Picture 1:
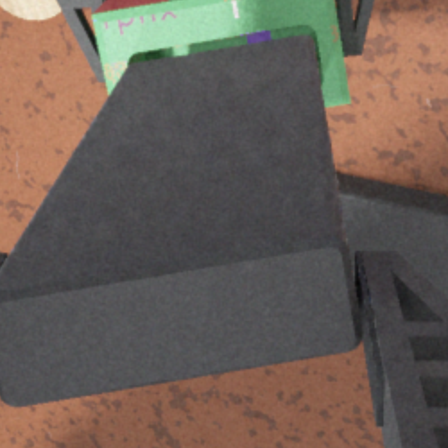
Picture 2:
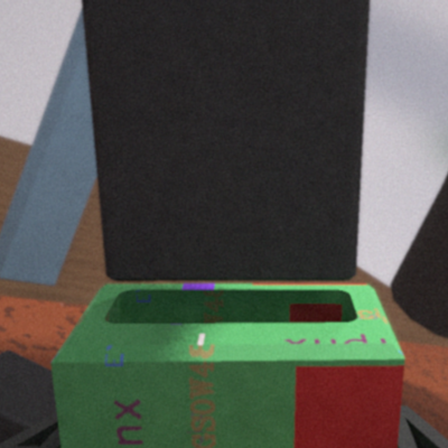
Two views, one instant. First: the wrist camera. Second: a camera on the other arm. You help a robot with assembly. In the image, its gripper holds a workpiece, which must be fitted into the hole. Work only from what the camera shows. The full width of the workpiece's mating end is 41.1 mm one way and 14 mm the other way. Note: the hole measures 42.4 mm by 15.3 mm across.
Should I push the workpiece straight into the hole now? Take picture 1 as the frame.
Yes. It's lined up and straight, so slide it straight in.
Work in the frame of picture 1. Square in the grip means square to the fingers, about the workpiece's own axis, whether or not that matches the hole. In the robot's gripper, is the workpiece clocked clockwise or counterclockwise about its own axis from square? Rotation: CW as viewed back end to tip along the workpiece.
Counterclockwise
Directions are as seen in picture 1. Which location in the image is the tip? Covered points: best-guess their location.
(223, 79)
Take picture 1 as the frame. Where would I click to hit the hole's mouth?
(225, 71)
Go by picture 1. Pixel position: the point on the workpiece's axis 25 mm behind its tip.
(217, 110)
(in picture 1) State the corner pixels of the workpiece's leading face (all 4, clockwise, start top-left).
(128, 67), (309, 36), (318, 91), (139, 121)
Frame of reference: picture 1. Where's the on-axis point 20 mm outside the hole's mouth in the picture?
(220, 94)
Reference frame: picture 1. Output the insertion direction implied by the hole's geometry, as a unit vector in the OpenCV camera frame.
[-0.03, -0.20, 0.98]
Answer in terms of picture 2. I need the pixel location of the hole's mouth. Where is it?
(234, 305)
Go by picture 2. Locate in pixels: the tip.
(234, 268)
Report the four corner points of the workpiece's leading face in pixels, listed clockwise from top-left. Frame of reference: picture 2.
(125, 257), (343, 257), (352, 280), (110, 281)
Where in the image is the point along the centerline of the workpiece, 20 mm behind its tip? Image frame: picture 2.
(232, 152)
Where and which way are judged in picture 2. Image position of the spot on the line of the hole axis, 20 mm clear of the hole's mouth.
(233, 194)
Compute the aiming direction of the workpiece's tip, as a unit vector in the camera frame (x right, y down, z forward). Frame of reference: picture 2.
[-0.03, 0.94, 0.33]
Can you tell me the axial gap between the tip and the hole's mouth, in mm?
6.8
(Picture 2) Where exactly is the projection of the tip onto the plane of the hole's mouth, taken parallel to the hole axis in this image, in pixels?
(235, 305)
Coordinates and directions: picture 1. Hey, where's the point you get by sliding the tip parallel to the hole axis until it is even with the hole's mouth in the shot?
(225, 71)
